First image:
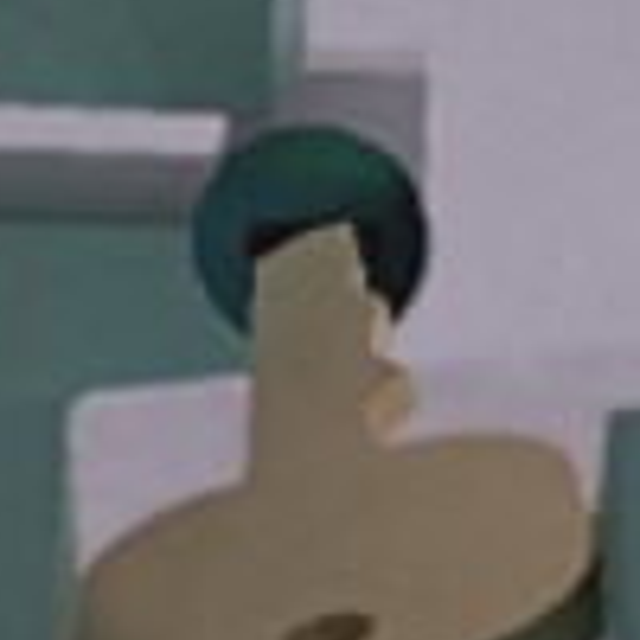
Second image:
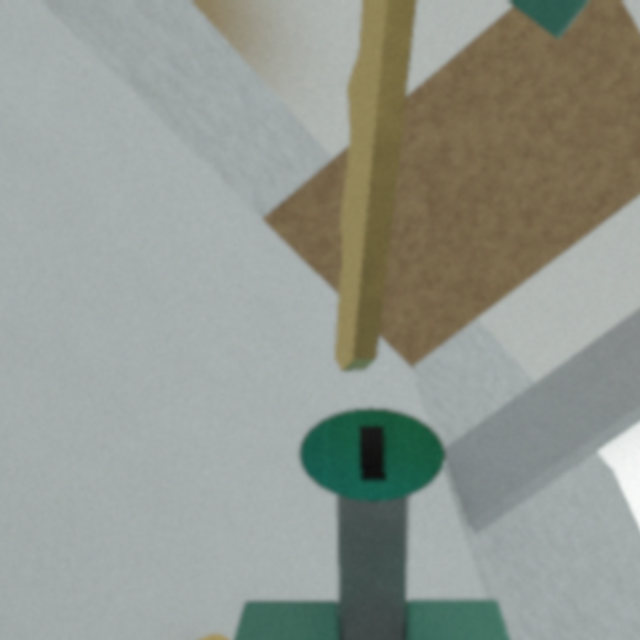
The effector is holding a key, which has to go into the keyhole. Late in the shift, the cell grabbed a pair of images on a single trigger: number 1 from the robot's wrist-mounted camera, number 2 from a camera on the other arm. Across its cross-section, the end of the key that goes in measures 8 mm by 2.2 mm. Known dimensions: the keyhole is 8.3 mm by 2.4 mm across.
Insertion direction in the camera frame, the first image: [-0.03, -0.27, 0.96]
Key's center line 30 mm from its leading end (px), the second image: [382, 15]
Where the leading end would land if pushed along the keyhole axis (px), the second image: [350, 442]
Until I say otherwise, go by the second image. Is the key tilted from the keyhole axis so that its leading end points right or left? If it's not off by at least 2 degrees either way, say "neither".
Left
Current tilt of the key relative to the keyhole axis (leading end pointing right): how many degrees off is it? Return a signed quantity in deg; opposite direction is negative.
-5
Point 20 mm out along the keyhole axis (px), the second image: [373, 267]
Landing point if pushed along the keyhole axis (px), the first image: [340, 207]
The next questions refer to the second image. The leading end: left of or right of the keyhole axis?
Left
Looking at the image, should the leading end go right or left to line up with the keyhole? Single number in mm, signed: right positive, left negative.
2.1
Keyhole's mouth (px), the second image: [372, 453]
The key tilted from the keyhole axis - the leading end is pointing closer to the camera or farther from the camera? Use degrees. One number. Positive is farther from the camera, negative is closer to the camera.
-3
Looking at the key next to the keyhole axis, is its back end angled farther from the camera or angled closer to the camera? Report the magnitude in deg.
Farther, 3 degrees
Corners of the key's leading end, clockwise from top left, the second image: [334, 357], [357, 355], [364, 370], [341, 371]
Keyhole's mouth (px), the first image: [311, 241]
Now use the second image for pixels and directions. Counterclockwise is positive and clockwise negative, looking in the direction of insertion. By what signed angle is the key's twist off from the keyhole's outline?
+15°
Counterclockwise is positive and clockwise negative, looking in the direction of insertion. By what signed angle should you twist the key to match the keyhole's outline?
-15°
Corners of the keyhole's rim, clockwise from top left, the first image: [240, 218], [383, 223], [382, 263], [240, 259]
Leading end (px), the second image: [349, 363]
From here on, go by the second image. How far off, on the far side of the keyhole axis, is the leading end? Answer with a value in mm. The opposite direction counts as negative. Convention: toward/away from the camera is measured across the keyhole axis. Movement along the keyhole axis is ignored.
1.6
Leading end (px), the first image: [333, 245]
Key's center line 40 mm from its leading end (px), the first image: [336, 554]
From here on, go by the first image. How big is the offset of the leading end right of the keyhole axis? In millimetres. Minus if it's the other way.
1.7
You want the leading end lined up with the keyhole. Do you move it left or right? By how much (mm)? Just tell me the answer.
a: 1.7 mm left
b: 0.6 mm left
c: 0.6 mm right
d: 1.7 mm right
a
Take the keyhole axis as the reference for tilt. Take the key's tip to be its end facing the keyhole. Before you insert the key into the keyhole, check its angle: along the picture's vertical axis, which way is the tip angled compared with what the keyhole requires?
Up
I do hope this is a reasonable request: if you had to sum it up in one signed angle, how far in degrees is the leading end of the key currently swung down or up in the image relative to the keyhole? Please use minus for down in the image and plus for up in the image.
+5°
